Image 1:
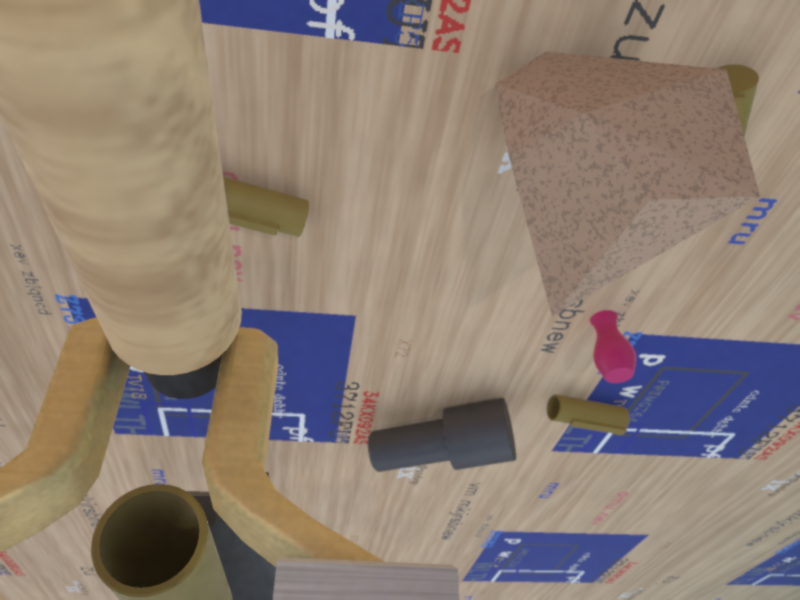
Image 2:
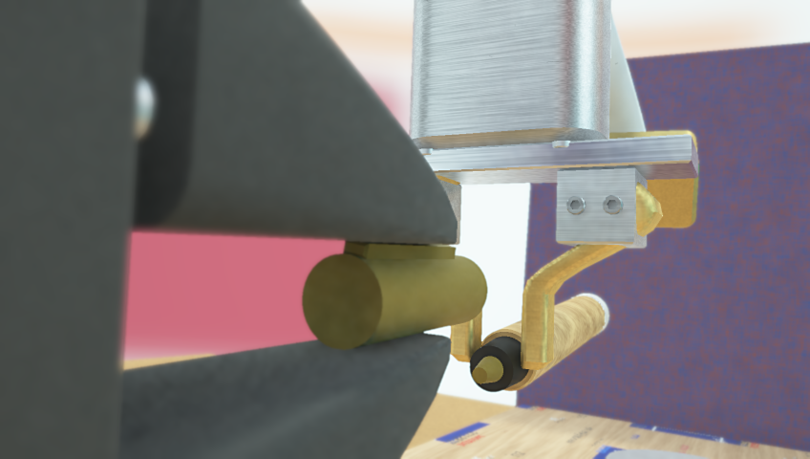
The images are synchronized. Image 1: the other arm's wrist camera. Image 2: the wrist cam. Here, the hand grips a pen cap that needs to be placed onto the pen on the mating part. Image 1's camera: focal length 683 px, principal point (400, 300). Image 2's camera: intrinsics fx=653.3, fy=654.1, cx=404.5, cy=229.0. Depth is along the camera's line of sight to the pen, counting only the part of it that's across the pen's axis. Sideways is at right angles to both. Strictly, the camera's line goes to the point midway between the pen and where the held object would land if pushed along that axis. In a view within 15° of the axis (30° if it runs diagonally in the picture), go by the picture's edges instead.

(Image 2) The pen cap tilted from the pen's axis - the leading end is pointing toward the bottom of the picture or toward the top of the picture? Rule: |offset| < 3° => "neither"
neither
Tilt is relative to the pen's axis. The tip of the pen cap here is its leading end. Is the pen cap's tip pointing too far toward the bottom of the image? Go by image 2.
Yes
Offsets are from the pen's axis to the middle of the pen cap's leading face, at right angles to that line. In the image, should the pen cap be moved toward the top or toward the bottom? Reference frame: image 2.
Bottom
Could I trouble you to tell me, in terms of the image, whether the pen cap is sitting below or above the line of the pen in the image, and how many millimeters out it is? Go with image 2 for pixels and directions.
Above, 19.9 mm
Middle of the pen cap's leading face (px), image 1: (150, 537)
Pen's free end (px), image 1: (195, 385)
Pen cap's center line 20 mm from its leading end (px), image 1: (171, 573)
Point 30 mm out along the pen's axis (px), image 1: (216, 456)
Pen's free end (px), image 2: (479, 375)
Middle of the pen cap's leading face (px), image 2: (456, 289)
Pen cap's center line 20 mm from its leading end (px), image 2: (416, 293)
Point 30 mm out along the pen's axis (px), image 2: (423, 407)
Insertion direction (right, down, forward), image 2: [0.46, 0.00, 0.89]
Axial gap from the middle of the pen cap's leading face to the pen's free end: 6.2 mm
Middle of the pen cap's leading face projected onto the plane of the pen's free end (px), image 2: (466, 286)
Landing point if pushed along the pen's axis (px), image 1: (141, 525)
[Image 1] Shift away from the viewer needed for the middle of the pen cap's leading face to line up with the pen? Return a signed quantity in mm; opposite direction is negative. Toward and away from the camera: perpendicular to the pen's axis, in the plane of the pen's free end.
15.4
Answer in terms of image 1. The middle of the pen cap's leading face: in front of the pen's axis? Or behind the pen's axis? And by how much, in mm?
15.4 mm in front
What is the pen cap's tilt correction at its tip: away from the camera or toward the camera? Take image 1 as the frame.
The tip needs 2° toward the camera.
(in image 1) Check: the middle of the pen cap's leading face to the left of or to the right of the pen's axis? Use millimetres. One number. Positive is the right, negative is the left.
-13.6
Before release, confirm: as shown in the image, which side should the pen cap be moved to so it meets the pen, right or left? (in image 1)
Right
